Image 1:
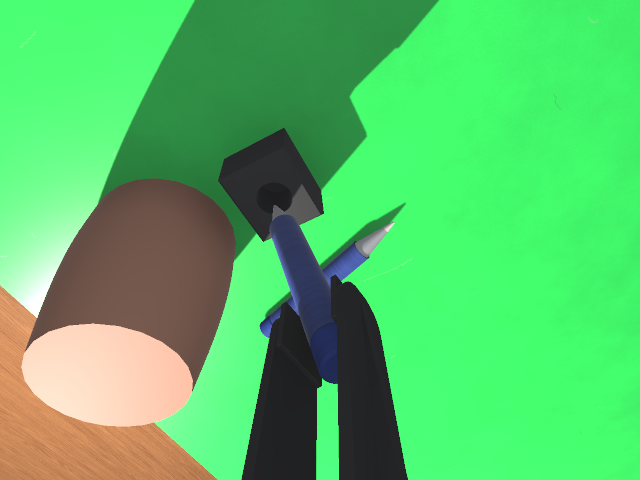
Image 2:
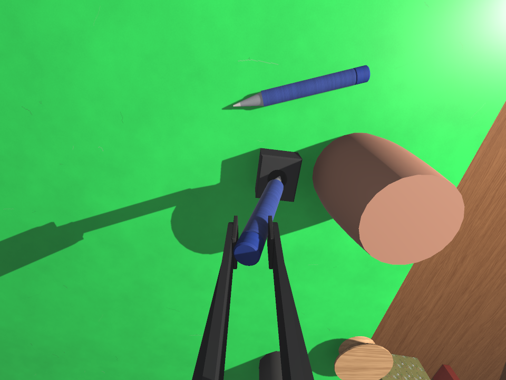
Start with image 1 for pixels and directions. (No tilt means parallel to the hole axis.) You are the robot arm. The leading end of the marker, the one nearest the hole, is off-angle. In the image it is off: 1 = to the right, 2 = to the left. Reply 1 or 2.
2
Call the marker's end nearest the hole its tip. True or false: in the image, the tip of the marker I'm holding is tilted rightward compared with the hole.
False
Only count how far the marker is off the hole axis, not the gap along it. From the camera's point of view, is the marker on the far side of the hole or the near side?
The far side
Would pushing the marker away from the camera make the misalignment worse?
Yes
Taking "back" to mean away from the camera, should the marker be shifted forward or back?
forward
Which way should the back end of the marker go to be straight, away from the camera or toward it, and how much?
Away from the camera, 9 degrees.
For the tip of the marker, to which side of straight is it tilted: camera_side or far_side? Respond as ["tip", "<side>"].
["tip", "far_side"]
